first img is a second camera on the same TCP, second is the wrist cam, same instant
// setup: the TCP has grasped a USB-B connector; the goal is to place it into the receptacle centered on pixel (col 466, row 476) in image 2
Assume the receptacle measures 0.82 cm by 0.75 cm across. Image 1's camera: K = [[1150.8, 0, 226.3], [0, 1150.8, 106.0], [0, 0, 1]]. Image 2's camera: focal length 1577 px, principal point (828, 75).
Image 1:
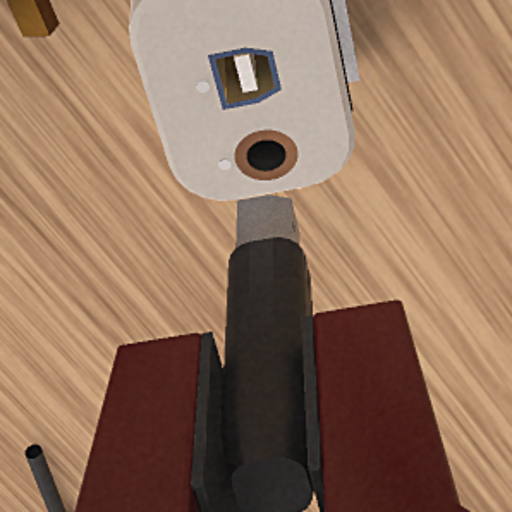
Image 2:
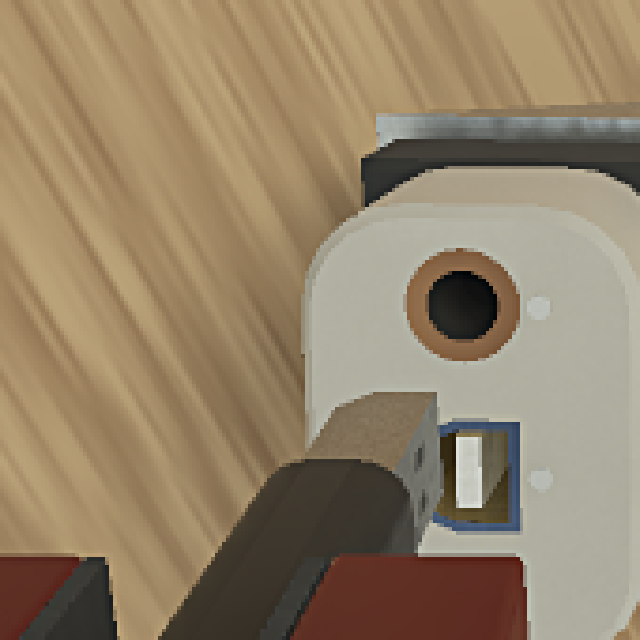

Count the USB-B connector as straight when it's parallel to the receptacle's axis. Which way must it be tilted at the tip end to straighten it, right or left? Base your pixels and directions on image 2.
right
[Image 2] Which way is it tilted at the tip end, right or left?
left
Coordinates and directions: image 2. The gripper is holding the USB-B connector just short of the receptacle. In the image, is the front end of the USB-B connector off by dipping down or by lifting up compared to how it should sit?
up
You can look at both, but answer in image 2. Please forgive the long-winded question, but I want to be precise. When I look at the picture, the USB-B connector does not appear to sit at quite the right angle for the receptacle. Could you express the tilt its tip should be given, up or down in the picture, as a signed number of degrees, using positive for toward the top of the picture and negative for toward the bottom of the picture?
-8°
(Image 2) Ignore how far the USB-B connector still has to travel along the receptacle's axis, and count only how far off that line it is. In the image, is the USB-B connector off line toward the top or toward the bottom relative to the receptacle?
Toward the top
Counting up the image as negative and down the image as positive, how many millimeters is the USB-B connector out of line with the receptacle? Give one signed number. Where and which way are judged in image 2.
-10.6 mm
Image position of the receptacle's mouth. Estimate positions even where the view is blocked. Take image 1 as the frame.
(246, 76)
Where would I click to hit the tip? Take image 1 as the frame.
(269, 218)
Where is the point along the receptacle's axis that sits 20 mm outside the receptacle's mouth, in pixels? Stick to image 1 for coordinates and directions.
(253, 159)
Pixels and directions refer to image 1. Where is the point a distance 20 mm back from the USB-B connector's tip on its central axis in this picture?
(270, 309)
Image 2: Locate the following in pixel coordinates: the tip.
(390, 440)
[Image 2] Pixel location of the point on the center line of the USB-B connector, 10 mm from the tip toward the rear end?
(350, 512)
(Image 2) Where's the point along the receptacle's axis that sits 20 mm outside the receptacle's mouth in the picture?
(395, 579)
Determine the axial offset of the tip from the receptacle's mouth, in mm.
20.0
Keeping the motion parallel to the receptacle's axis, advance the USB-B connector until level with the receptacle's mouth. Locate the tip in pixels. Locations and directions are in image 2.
(462, 356)
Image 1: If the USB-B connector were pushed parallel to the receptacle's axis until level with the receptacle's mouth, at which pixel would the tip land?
(261, 132)
